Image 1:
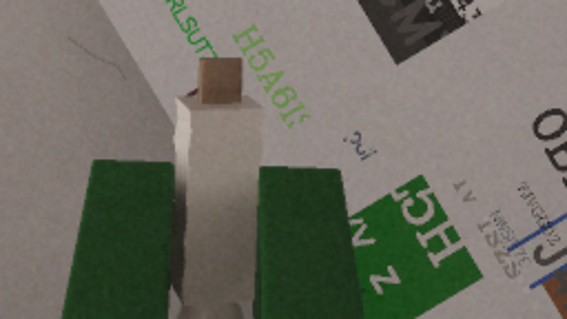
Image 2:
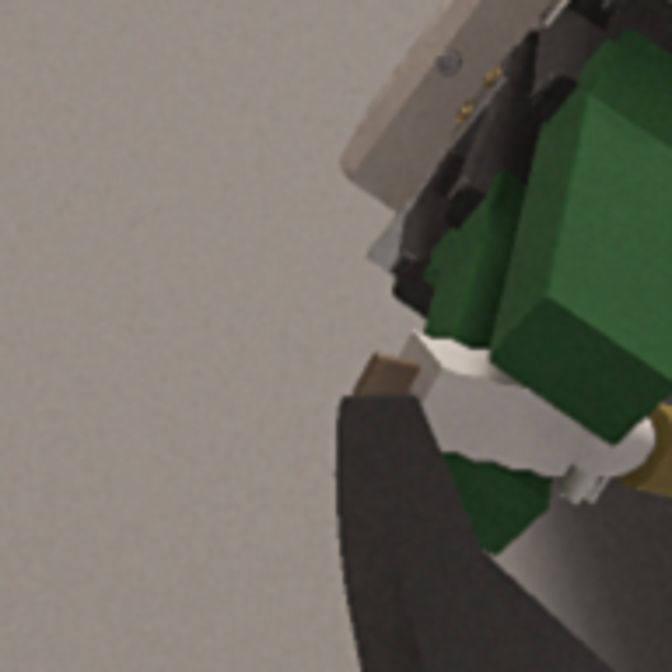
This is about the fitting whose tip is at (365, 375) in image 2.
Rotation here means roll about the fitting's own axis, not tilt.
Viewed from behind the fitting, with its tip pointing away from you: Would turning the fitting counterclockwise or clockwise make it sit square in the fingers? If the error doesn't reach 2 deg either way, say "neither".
counterclockwise

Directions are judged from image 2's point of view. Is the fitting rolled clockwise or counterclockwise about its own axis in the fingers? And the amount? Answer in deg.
16 deg counterclockwise

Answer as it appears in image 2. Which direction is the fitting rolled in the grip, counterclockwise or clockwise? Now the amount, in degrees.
16 deg counterclockwise

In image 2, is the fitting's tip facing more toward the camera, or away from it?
toward
